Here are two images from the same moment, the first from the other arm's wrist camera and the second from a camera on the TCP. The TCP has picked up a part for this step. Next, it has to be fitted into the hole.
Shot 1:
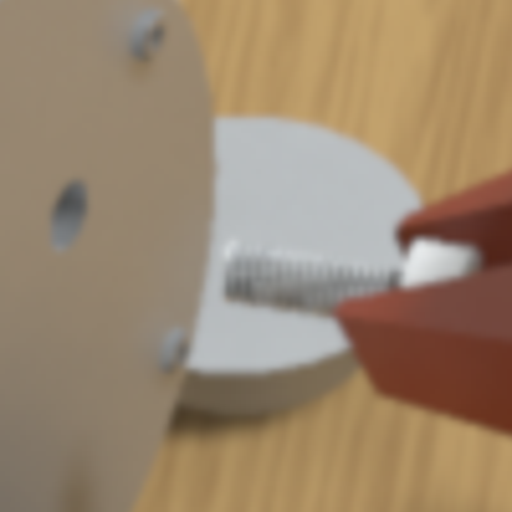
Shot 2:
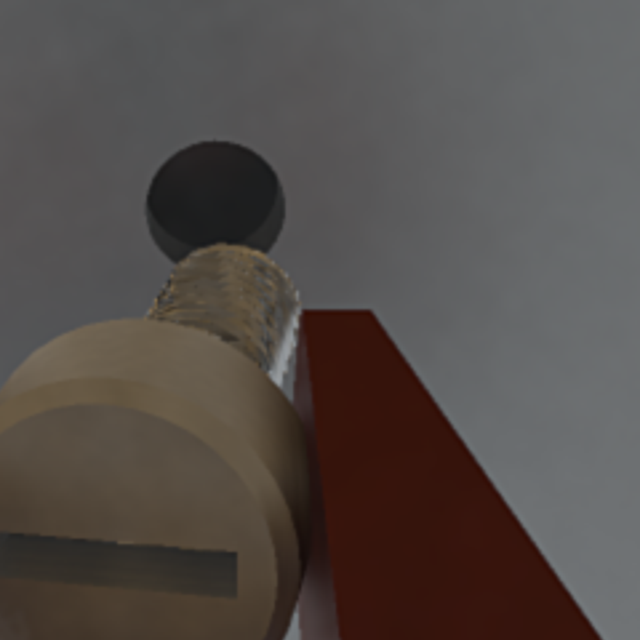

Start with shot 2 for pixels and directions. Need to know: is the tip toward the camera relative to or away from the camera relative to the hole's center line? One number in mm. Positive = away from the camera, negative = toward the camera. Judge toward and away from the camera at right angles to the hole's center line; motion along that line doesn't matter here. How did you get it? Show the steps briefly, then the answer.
Shot 2: tip at (231, 310), hole at (215, 208)
Shot 1: tip at (228, 271), hole at (69, 215)
Let g be the gap along the axis, d the offset away from shot 2's camera, and s the offset to the right in shot 2
s ≈ -0.1 mm
In shot 2 it looks 5.7 mm out along the axis: 0.27 g + 0.96 d = 5.7
In shot 1 it looks 21.0 mm out along the axis: 0.9 g - 0.36 d - 0.25 s = 21.0
Solving: g = 23.1 mm, d = -0.6 mm
Final answer: -0.6
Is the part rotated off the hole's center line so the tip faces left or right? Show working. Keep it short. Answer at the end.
Tip at (231, 310)
30 mm back along its center line: (115, 548)
If it were straight, that would be at (274, 544)
The difference has a component of 157.8 px left
At about 24.76 px/mm, that's 157.8 / 24.76 = 6.4 mm
Its rear end leans asin(6.4 / 30) = 12° that way, so its tip points right
Final answer: right
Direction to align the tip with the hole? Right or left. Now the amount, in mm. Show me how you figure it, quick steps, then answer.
Tip at (231, 310), hole at (215, 208)
Gap along the axis ≈ 23.0 mm
Pushed straight in, it lands at (212, 202)
Its miss has a component of 1.9 px left
Scale that way ≈ 14.97 px/mm
Offset = 1.9 / 14.97 = 0.1 mm
Final answer: right, 0.1 mm
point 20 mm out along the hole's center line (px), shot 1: (206, 262)
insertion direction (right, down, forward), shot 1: [-0.91, -0.34, 0.23]
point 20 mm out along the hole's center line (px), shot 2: (232, 301)
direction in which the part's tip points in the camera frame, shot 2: [0.23, -0.22, 0.95]
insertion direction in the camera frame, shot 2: [0.02, -0.21, 0.98]
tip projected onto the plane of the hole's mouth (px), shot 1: (70, 217)
